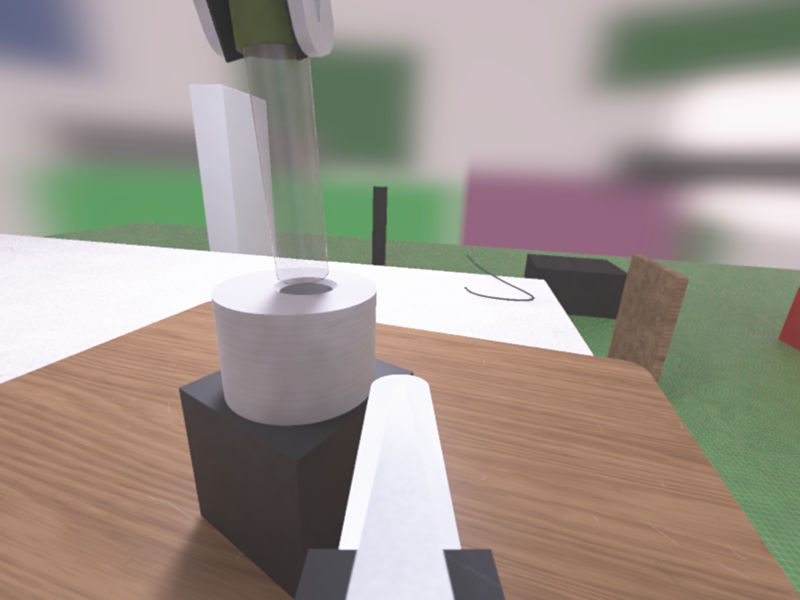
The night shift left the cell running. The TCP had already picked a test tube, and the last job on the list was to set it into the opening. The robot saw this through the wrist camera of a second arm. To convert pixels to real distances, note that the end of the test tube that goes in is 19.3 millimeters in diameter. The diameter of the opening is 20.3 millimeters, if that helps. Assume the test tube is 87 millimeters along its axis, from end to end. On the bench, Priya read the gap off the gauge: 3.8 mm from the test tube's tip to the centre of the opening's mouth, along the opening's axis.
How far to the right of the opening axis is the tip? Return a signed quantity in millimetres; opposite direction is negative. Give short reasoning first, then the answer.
Tip at (303, 277), opening at (306, 285)
Gap along the axis ≈ 3.8 mm
Pushed straight in, it lands at (303, 286)
Its miss has a component of 2.5 px to the left
Scale that way ≈ 2.68 px/mm
Offset = 2.5 / 2.68 = 0.9 mm
Answer: -0.9
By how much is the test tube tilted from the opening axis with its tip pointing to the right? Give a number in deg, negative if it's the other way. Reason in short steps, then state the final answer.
Tip at (303, 277)
50 mm back along its center line: (286, 132)
If it were straight, that would be at (296, 133)
The difference has a component of 10.4 px to the left
At about 3.14 px/mm, that's 10.4 / 3.14 = 3.3 mm
Its back end leans asin(3.3 / 50) = 4° that way, so its tip points to the right
Answer: 4
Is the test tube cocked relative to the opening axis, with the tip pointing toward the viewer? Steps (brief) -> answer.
If it were straight, the test tube would be seen about 75° from end-on
It's seen about 72° from end-on
Its back end leans 75 - 72 = 3° toward the viewer, so its tip points away from the viewer
Answer: No
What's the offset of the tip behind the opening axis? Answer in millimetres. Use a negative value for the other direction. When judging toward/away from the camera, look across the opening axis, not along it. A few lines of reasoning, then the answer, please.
Tip at (303, 277), opening at (306, 285)
Gap along the axis ≈ 3.8 mm
Pushed straight in, it lands at (303, 286)
Its miss has a component of 1.2 px toward the viewer
Scale that way ≈ 0.75 px/mm
Offset = 1.2 / 0.75 = 1.6 mm
Answer: -1.6
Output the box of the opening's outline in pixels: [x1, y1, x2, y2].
[278, 278, 332, 293]
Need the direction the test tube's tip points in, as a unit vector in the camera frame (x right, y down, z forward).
[0.01, 0.93, 0.38]
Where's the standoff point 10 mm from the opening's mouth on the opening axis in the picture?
(305, 260)
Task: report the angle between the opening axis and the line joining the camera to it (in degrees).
73 degrees
